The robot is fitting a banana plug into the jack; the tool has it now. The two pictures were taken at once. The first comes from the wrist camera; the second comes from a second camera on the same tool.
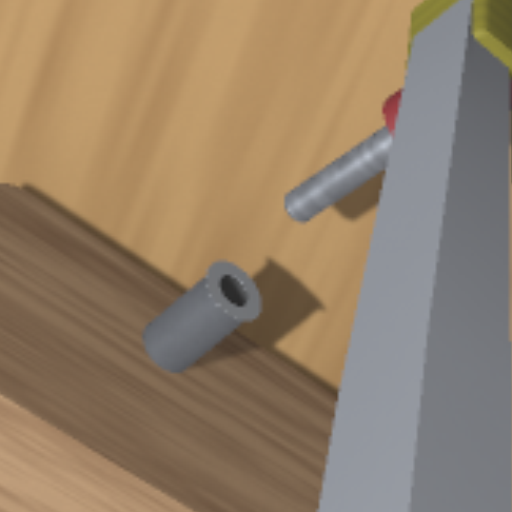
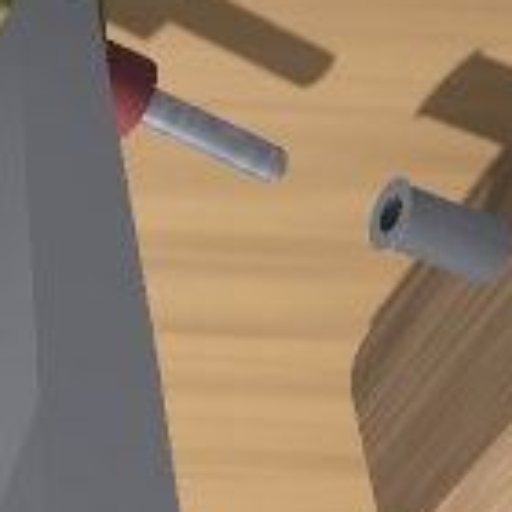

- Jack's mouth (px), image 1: [233, 290]
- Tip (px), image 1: [292, 210]
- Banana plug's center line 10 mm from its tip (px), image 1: [356, 166]
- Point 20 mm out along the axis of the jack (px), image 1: [347, 195]
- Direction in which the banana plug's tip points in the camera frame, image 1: [-0.77, 0.54, 0.35]
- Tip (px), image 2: [280, 168]
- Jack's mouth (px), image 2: [390, 213]
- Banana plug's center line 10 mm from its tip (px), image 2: [199, 130]
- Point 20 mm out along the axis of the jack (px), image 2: [220, 150]
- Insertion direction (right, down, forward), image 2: [0.91, 0.35, 0.23]
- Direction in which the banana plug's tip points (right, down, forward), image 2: [0.86, 0.42, 0.28]
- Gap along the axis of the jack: 11.8 mm
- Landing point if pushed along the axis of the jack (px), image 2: [377, 204]
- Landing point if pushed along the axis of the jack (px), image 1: [227, 265]

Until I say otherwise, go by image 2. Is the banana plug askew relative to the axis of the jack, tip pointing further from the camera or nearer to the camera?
Further

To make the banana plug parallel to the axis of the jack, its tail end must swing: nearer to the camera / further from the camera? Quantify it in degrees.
Further, 3°

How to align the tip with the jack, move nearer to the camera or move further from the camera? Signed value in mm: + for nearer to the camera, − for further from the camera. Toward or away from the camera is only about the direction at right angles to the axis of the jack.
3.5

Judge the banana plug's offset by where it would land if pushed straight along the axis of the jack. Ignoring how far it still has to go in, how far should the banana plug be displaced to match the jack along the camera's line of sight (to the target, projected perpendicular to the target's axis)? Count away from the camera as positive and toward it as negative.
-3.5 mm

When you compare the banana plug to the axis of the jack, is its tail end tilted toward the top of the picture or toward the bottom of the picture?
Up

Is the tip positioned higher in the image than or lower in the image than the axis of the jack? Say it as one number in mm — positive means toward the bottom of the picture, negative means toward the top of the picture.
-0.4

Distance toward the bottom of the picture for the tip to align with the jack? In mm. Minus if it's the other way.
0.4
